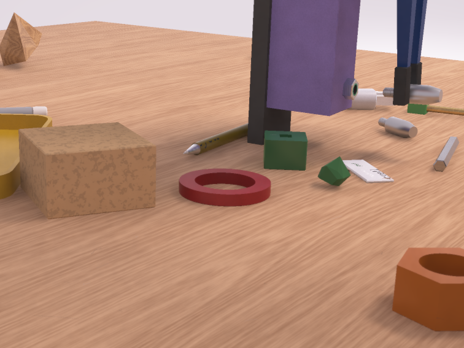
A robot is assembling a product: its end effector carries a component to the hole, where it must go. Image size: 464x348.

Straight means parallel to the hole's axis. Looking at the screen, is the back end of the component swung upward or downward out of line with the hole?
upward
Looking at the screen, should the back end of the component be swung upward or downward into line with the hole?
downward
